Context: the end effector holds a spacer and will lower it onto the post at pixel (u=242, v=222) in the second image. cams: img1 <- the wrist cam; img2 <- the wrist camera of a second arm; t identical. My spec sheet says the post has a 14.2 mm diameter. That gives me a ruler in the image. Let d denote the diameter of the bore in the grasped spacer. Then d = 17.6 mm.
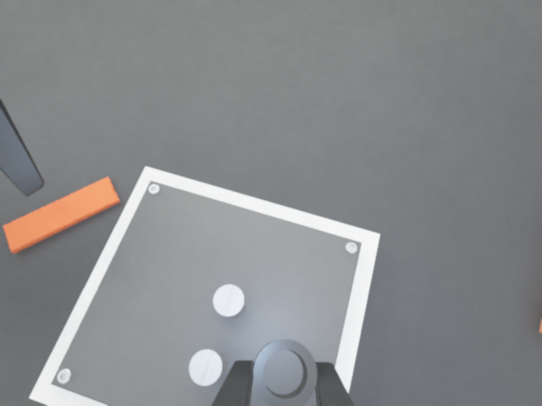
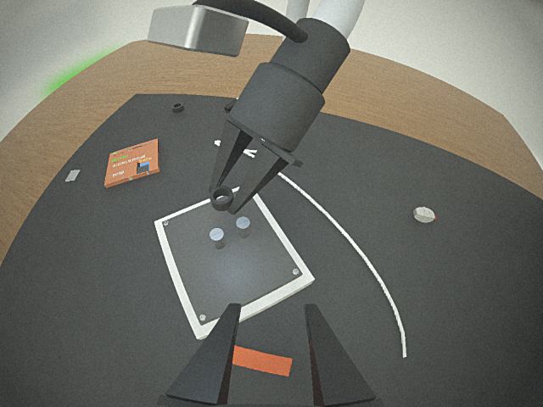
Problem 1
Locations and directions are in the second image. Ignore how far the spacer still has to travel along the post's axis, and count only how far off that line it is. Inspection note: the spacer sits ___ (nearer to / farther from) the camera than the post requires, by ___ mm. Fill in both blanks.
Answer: Farther from, 28.4 mm
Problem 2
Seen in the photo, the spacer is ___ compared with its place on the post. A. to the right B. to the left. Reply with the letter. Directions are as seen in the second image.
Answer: B
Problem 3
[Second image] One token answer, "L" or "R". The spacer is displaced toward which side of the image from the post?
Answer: L
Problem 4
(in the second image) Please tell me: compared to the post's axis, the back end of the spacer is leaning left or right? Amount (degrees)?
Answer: 2 degrees left
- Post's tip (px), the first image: [205, 367]
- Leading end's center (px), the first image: [282, 371]
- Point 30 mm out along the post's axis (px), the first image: [191, 373]
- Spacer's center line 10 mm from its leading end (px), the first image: [284, 373]
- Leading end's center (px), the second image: [222, 201]
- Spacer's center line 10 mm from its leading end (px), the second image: [221, 196]
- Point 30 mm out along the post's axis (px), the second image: [241, 205]
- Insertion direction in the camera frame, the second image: [-0.03, 0.58, 0.81]
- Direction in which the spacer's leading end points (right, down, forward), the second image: [0.01, 0.61, 0.79]
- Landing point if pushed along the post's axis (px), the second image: [223, 203]
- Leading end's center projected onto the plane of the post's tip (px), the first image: [282, 370]
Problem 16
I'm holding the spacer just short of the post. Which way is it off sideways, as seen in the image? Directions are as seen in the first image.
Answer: Right.
